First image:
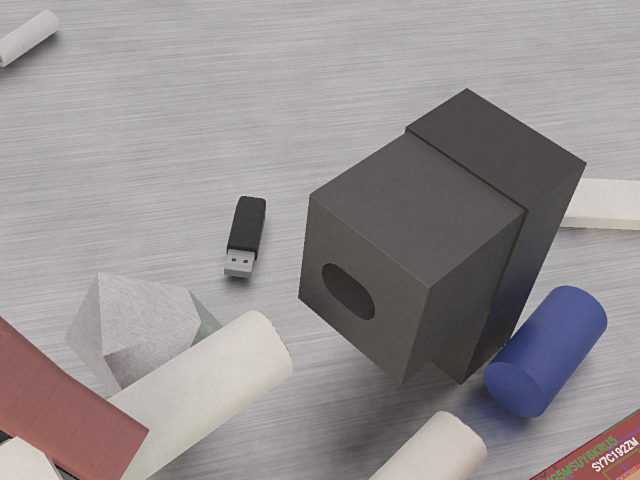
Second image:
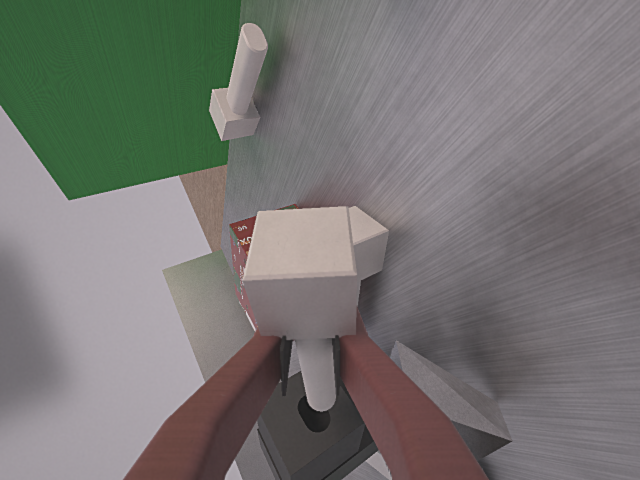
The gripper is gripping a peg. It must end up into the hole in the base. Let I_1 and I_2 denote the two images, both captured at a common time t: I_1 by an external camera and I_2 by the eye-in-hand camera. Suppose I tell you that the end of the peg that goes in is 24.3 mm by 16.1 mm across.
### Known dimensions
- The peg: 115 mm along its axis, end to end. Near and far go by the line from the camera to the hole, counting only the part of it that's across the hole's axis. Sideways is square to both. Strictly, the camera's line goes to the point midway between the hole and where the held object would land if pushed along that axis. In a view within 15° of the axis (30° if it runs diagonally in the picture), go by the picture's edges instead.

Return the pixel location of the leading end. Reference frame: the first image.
(271, 342)
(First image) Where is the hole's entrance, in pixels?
(347, 291)
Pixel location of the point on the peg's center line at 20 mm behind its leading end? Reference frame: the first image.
(223, 374)
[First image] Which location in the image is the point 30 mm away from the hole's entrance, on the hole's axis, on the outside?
(282, 340)
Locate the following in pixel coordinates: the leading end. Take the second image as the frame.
(321, 389)
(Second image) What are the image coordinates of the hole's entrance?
(313, 412)
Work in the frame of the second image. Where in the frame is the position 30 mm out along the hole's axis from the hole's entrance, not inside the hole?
(314, 388)
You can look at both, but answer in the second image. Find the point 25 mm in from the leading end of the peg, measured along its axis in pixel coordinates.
(318, 368)
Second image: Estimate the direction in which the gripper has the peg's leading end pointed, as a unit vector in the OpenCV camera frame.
[0.06, 0.74, 0.67]
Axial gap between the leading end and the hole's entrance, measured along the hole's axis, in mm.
31.9 mm
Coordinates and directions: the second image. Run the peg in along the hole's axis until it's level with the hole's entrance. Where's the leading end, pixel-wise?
(319, 414)
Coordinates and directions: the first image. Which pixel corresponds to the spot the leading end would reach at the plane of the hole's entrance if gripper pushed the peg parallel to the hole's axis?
(340, 290)
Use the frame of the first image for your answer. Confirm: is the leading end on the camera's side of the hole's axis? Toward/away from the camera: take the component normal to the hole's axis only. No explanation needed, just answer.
no
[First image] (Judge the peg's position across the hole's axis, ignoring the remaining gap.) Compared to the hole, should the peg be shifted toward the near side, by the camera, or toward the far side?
Toward the near side, 3.7 mm.
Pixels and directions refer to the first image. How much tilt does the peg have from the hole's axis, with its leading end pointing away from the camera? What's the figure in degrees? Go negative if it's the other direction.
6
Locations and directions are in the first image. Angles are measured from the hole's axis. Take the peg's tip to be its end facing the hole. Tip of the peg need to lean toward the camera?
Yes
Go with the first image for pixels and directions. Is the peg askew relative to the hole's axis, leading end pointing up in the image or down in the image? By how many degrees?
2° down
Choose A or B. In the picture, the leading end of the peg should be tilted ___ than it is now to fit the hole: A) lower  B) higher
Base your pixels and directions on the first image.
B
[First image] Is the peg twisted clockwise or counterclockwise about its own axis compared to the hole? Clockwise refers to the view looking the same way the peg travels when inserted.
clockwise
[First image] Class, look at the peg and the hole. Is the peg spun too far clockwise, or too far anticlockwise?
clockwise
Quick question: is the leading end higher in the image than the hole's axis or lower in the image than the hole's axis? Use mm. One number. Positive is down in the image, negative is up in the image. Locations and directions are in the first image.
-1.8
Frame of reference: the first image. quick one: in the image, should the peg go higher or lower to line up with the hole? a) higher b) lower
b
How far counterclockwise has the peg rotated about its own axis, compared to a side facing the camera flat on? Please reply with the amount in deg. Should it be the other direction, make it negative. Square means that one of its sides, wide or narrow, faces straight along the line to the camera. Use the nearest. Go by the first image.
-5
